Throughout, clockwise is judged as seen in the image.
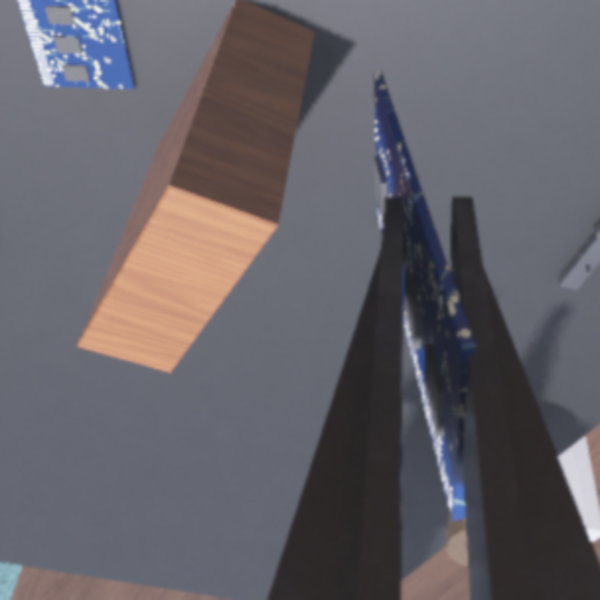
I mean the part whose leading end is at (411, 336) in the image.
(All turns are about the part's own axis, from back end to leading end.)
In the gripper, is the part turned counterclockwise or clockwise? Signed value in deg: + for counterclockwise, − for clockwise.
+12
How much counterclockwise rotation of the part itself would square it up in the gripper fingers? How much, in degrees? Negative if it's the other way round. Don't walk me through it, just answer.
-12
